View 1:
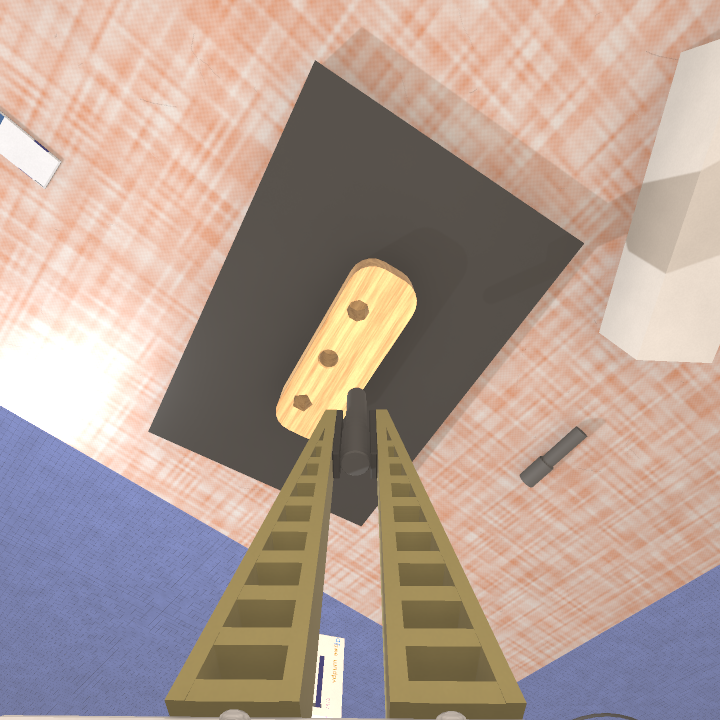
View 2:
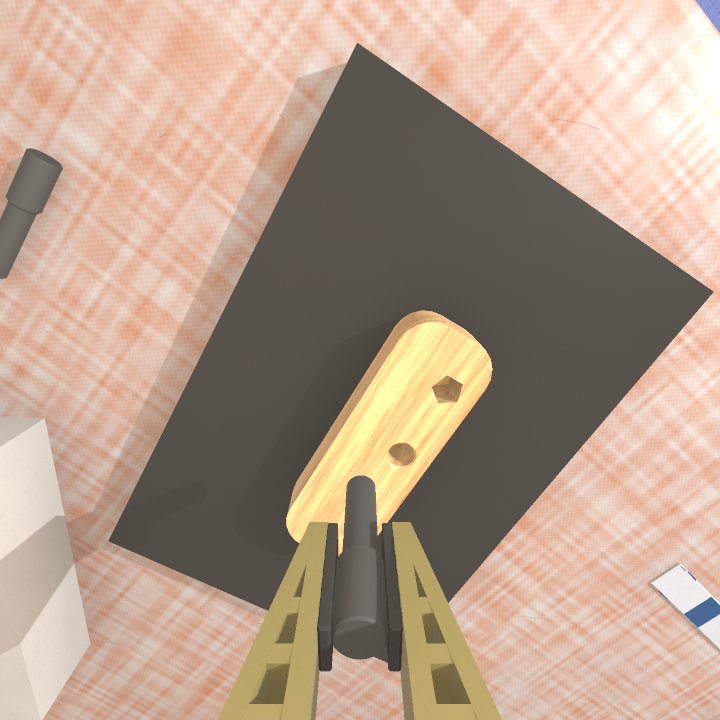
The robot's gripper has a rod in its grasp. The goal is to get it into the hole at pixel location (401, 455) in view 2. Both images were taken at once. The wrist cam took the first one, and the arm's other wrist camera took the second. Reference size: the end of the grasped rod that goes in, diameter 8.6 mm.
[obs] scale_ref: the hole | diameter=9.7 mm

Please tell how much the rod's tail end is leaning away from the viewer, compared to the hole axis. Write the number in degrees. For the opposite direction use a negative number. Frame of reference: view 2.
0
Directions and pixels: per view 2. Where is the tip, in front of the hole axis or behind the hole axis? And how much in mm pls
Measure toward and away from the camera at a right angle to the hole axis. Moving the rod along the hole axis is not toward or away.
7.1 mm in front
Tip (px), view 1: (356, 395)
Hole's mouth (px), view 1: (328, 358)
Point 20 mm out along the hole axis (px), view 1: (325, 376)
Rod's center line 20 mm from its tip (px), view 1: (356, 420)
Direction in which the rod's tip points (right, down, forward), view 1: [0.00, -0.42, 0.91]
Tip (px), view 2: (361, 487)
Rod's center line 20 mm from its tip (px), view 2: (360, 535)
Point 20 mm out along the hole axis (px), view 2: (406, 489)
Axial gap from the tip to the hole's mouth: 27.6 mm
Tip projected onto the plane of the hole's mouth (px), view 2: (360, 441)
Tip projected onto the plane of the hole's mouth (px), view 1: (357, 369)
